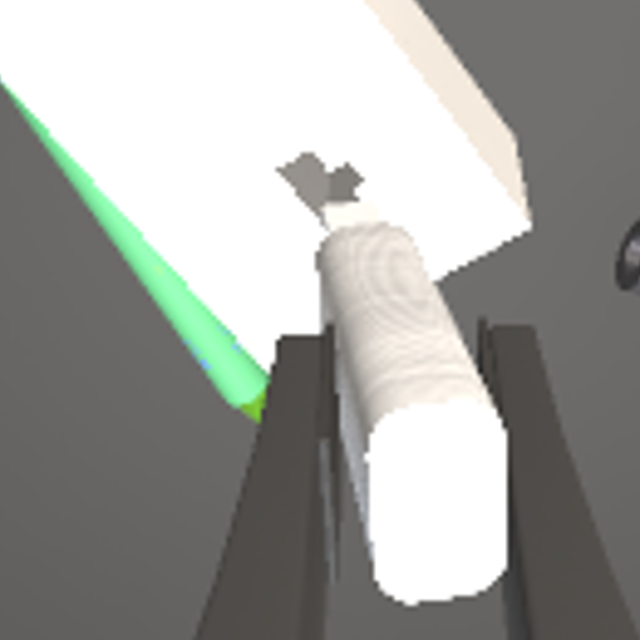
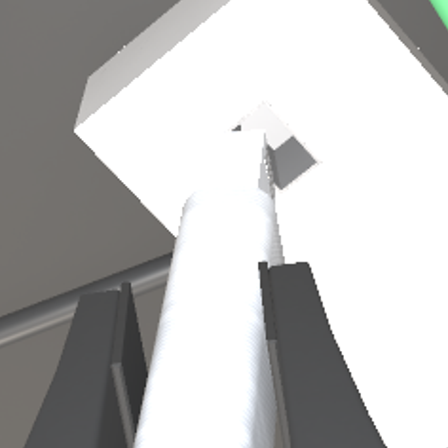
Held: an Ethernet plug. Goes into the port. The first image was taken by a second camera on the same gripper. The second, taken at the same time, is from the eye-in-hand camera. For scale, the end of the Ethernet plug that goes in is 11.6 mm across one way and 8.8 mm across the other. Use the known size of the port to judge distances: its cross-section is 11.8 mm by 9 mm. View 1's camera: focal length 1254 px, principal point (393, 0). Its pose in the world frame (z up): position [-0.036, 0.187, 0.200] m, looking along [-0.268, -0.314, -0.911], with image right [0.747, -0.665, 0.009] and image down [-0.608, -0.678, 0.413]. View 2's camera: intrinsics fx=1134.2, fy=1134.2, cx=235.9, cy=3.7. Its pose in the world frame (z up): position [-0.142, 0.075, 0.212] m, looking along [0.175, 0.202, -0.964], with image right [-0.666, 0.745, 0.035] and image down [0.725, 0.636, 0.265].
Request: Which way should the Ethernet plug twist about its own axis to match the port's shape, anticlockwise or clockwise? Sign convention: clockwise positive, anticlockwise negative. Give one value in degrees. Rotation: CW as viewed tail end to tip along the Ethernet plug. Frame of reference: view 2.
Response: -32
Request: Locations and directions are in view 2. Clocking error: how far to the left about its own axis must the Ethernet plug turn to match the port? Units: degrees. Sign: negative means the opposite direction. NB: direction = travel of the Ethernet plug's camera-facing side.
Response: 32
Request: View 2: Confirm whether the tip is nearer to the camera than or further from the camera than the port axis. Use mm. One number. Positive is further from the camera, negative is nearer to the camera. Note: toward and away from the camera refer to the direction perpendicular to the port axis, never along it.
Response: -2
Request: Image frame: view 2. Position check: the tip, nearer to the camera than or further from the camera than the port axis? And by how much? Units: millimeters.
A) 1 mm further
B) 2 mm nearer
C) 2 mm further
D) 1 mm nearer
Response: B
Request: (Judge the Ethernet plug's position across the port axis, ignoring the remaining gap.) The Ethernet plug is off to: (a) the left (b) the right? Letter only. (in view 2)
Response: a
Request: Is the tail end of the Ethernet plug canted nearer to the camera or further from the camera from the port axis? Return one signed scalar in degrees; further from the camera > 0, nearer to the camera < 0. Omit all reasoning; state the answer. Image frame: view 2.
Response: 13
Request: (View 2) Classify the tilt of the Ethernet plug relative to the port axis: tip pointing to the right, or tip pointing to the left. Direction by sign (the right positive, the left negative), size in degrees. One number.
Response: 9
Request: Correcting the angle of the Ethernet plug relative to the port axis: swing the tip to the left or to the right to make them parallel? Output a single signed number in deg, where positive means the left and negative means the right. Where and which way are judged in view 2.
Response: 9
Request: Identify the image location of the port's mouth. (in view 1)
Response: (321, 188)
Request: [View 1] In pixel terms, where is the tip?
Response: (350, 246)
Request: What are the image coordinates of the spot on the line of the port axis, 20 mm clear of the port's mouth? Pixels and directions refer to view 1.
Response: (314, 282)
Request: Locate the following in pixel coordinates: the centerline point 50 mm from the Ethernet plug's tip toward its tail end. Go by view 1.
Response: (426, 464)
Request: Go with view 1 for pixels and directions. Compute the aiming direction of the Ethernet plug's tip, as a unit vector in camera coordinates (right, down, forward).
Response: [-0.16, -0.18, 0.97]
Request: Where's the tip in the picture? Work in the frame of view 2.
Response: (246, 165)
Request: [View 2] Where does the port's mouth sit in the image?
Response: (272, 147)
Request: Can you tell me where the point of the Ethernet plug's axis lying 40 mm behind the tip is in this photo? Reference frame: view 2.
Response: (213, 402)
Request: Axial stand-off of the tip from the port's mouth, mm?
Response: 10 mm
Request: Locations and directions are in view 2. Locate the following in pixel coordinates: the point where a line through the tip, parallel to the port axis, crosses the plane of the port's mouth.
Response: (243, 137)
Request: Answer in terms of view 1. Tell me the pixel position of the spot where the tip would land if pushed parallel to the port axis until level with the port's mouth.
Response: (352, 202)
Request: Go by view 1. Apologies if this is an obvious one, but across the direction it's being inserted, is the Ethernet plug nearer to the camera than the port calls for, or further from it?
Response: further
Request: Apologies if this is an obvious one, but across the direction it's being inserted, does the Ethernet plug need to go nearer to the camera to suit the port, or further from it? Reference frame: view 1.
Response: nearer
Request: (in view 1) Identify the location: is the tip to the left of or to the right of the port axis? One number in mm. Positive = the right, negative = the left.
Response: 4
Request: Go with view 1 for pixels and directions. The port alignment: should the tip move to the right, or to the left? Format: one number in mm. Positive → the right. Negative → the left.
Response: -4
